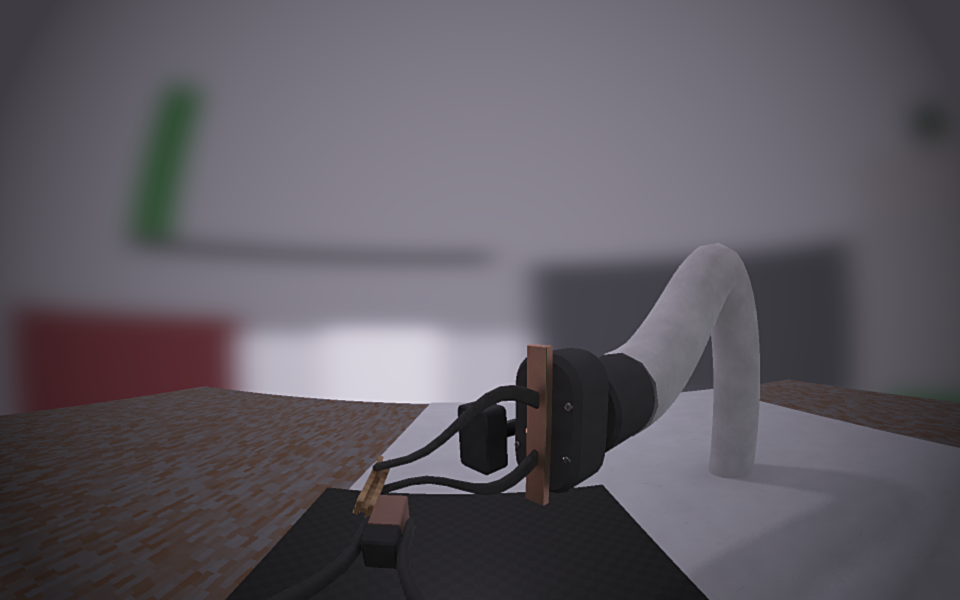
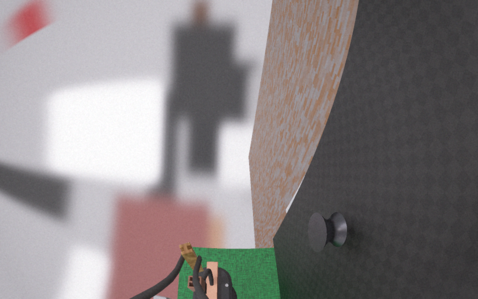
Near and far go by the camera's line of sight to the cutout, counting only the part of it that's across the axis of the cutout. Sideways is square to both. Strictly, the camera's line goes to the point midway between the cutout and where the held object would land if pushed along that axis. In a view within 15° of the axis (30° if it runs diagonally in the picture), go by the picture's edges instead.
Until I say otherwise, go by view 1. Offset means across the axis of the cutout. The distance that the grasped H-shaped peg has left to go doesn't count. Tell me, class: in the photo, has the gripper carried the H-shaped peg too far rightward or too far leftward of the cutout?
It has carried it too far leftward.
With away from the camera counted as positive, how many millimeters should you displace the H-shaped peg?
-7 mm
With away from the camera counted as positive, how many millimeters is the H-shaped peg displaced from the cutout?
7 mm
